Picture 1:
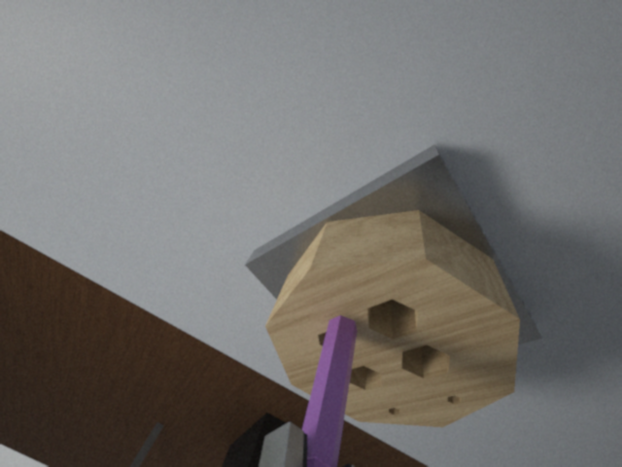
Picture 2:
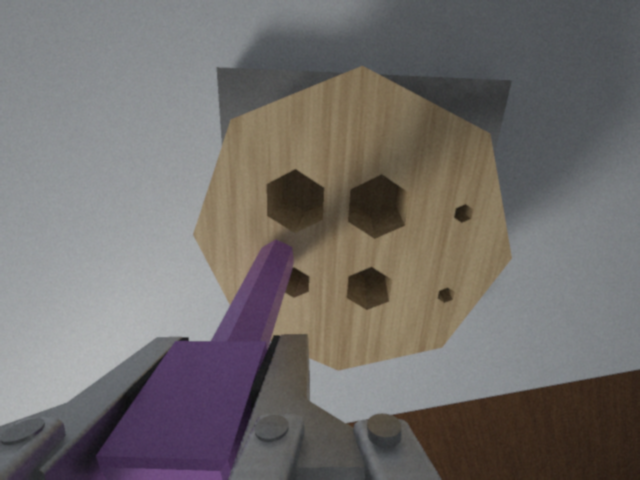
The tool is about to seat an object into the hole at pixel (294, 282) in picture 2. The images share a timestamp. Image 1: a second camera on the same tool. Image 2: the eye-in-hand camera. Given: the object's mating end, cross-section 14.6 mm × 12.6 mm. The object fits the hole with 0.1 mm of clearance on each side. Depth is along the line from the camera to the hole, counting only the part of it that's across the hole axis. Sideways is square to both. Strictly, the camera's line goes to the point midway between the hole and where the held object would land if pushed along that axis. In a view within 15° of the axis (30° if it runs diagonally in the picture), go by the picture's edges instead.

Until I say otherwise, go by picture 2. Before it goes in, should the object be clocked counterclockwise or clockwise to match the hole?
clockwise

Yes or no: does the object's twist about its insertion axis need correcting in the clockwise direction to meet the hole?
Yes

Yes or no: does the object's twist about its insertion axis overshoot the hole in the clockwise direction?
No

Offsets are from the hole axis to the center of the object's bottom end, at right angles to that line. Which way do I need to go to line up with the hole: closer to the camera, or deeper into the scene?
Deeper into the scene.

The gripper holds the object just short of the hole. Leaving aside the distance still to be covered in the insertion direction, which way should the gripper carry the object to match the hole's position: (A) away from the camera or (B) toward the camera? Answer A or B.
A

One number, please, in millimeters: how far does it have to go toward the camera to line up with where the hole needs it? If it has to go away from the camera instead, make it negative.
-9.1 mm

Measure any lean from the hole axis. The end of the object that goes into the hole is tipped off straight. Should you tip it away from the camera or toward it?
away

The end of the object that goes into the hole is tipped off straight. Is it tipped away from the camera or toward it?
toward

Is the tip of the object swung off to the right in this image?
No.

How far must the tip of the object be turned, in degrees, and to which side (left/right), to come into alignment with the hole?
2.5 degrees, right

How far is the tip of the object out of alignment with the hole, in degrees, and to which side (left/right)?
2.5 degrees, left

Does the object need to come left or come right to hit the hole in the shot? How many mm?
Right, 10.7 mm

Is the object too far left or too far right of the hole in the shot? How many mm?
Left, 10.7 mm

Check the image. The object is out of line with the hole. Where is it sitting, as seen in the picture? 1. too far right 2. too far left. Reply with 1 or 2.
2
